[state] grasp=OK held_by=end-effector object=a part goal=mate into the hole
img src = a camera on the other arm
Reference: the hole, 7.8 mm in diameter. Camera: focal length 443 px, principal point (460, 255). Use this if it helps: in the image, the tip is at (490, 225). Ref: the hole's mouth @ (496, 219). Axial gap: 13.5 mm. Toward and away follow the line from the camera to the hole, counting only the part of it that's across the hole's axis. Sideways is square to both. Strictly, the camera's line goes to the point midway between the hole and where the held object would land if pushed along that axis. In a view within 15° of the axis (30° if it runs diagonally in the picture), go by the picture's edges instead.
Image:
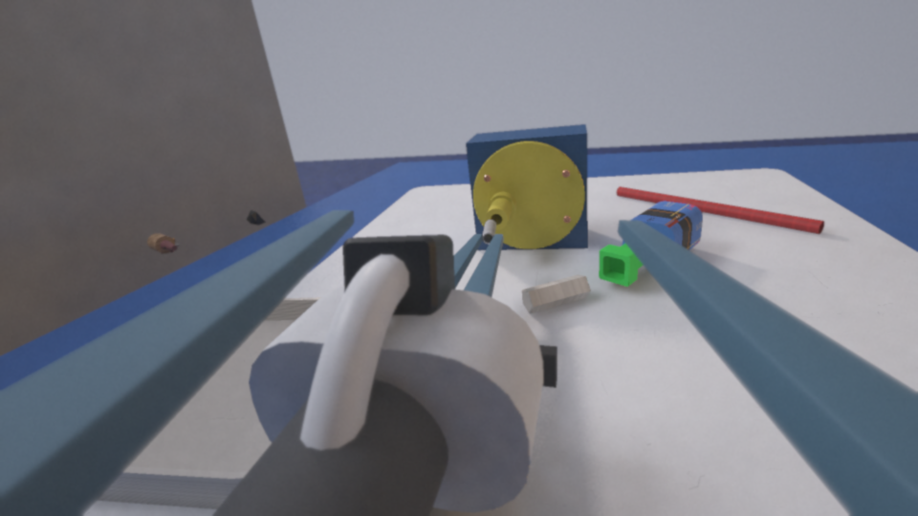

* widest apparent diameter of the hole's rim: 12 px
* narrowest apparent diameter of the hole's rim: 11 px
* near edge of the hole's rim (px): (498, 214)
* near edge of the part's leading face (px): (492, 220)
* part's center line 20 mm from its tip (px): (488, 236)
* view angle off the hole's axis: 22 degrees
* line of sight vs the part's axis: 20 degrees
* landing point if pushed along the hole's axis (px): (494, 217)
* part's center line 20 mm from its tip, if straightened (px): (485, 236)
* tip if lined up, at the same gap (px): (493, 226)
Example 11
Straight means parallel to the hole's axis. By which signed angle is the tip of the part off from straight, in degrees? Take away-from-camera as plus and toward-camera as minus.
+3°
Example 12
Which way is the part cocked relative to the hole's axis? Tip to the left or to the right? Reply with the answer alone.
left
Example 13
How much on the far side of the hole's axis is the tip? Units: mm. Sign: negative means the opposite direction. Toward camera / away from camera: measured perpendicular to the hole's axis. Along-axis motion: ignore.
-0.3
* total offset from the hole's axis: 1.9 mm
